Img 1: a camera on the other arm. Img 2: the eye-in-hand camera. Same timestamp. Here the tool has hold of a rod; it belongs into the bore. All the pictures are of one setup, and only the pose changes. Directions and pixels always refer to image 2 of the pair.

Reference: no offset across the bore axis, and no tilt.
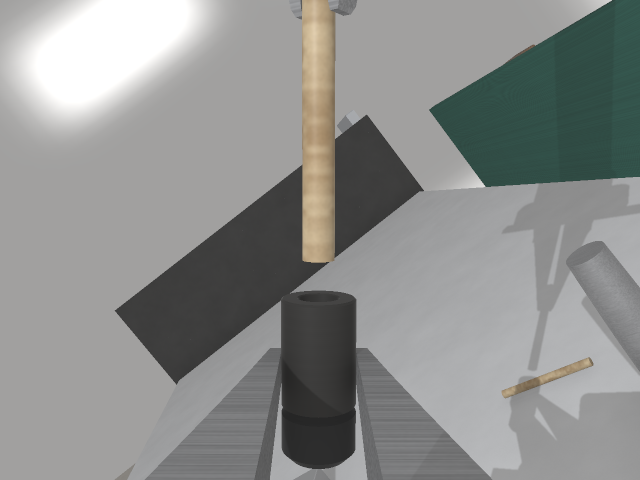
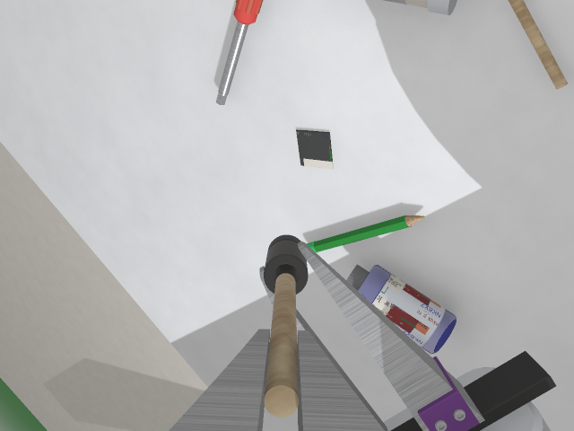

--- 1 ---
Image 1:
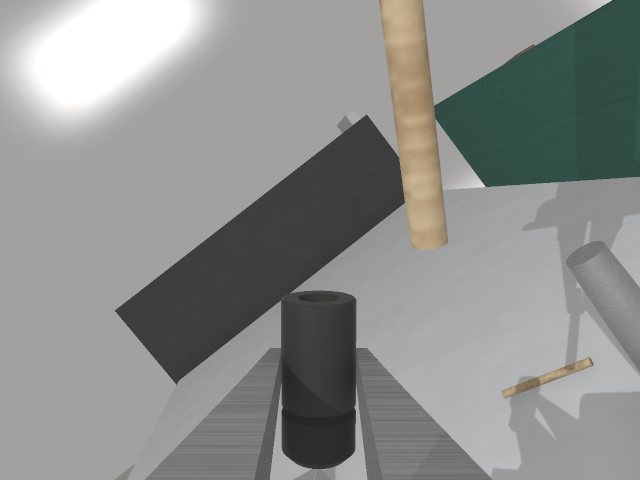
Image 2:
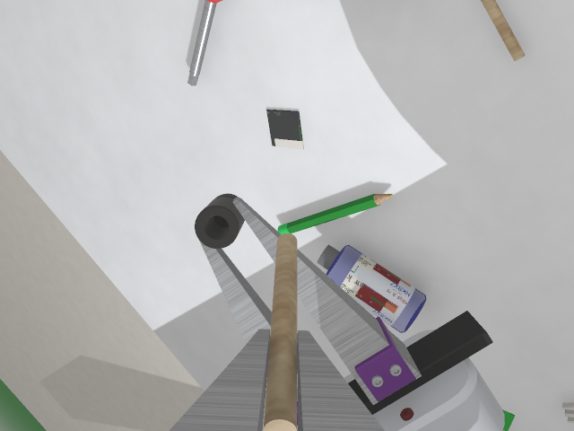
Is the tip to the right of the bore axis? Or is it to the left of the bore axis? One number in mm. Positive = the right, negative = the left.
+23.9

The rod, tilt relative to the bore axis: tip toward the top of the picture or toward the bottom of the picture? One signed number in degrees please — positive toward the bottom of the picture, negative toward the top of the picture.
-17

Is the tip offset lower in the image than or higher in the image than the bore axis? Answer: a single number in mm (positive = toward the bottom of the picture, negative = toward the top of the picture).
+2.0

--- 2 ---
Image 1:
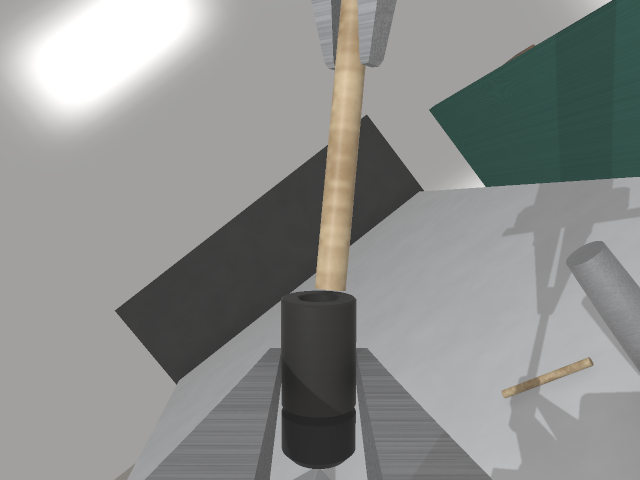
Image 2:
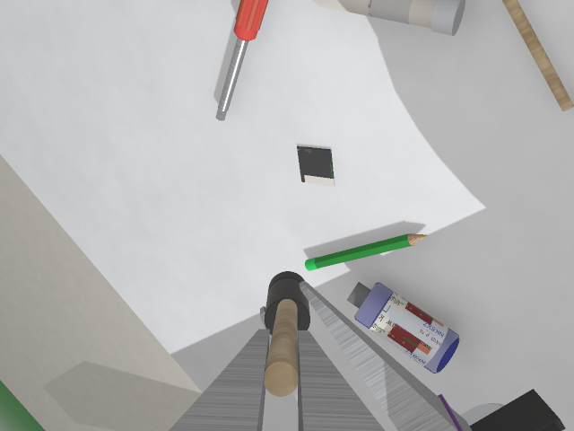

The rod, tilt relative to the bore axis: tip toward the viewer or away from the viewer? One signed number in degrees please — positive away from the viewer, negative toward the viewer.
+10

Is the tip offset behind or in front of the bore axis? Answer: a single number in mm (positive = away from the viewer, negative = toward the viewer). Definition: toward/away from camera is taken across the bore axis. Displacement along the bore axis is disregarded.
-4.2
